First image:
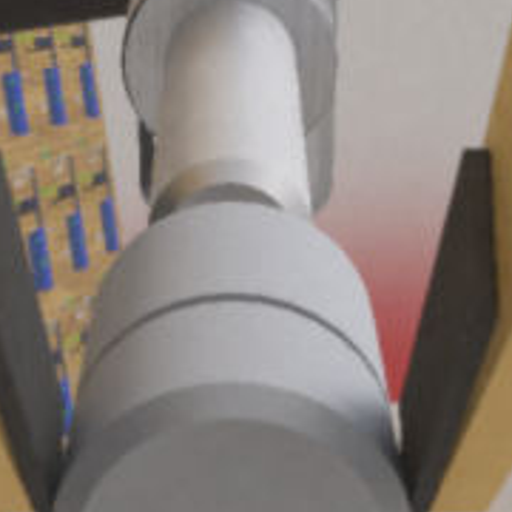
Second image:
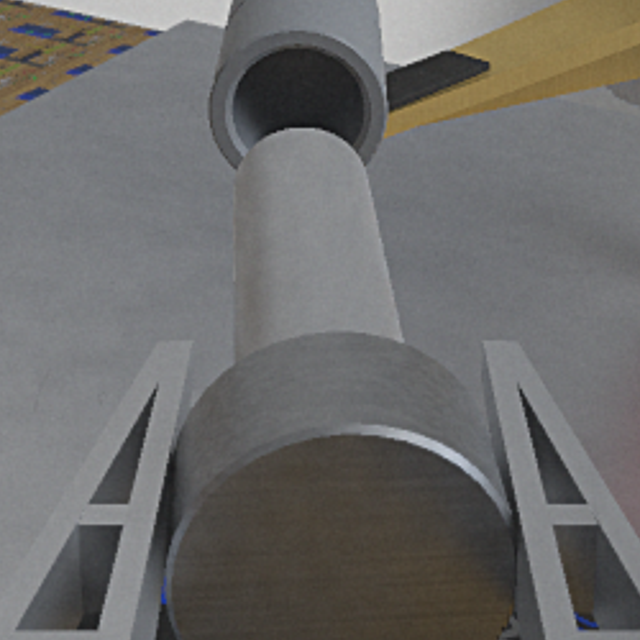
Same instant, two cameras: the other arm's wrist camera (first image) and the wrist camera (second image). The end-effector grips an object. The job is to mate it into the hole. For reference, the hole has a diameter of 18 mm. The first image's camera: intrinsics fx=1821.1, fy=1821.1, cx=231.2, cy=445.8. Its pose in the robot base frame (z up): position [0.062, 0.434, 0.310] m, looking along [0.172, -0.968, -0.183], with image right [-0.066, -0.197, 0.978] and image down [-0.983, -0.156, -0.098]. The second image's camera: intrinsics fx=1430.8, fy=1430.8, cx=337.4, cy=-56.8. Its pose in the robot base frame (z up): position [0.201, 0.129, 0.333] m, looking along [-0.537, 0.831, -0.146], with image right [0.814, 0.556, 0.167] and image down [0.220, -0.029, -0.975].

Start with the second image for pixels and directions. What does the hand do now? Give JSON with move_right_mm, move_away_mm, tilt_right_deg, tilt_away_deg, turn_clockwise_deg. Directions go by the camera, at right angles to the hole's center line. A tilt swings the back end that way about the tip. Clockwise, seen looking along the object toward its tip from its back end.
{"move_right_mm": -0.8, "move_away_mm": -0.1, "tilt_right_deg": -4, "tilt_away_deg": 0, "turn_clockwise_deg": 0}
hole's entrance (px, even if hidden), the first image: x=231, y=336
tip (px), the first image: x=229, y=243
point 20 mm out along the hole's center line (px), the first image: x=231, y=258
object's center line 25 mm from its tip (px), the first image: x=229, y=151
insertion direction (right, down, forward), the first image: [0.00, 0.43, -0.90]
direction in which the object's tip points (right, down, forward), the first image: [0.00, 0.49, -0.87]
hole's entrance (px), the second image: x=298, y=113
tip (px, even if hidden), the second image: x=300, y=183
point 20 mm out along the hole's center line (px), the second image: x=293, y=176
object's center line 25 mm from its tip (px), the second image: x=311, y=288
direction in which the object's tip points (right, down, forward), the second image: [-0.07, -0.27, 0.96]
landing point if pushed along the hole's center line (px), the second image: x=304, y=114
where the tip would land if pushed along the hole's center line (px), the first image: x=229, y=327
